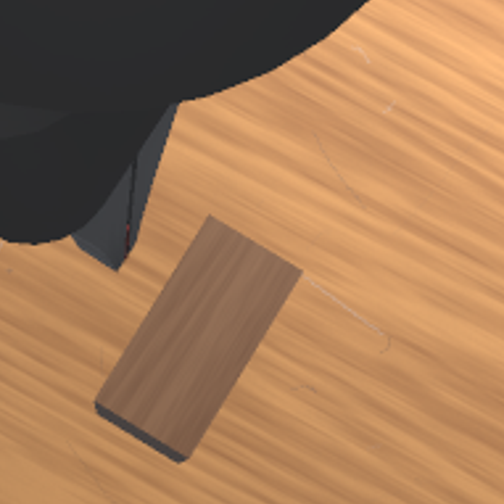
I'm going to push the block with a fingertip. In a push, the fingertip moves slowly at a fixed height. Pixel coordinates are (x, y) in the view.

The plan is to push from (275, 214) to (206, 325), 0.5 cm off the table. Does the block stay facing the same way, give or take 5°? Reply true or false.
true
